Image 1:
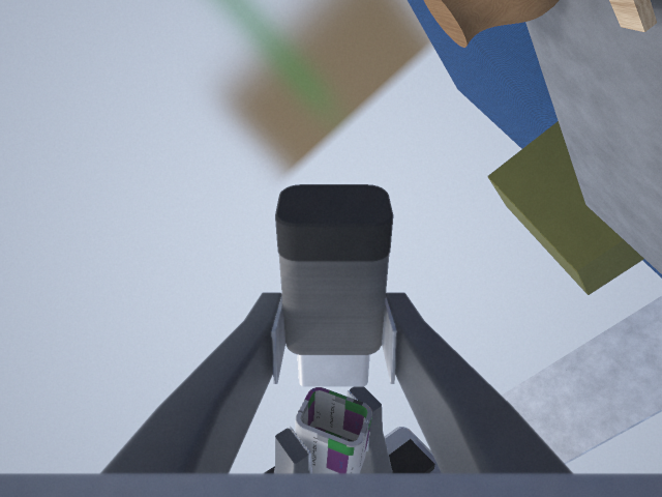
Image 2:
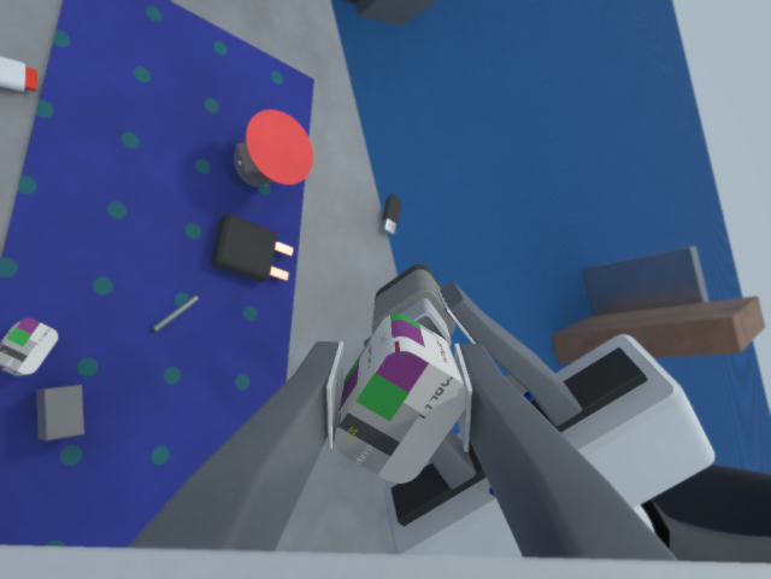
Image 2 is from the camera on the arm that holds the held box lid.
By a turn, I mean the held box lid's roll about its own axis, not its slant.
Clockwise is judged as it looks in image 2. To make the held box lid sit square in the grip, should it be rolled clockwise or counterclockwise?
Counterclockwise

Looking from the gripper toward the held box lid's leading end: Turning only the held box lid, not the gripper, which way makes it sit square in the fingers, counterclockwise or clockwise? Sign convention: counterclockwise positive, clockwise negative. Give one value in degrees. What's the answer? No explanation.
31.8

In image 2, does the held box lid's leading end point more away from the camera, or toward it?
Away

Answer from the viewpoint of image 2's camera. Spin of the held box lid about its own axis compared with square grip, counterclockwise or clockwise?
Clockwise
